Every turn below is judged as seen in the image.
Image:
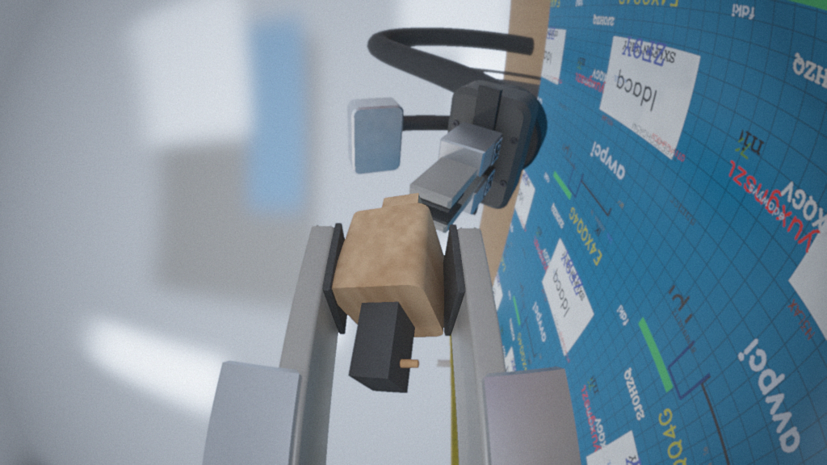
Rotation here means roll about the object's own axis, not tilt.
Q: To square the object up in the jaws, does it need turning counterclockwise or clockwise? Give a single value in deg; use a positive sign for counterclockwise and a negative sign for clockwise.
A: -17
